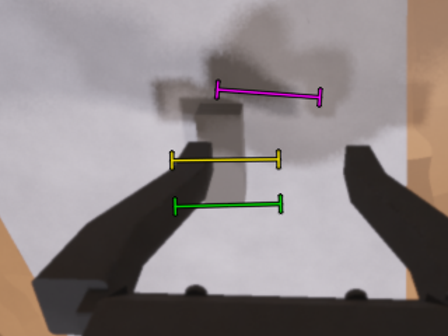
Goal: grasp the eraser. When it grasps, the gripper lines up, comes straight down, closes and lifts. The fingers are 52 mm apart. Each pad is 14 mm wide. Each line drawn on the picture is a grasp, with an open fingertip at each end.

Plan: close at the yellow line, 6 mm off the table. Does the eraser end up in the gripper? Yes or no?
Yes
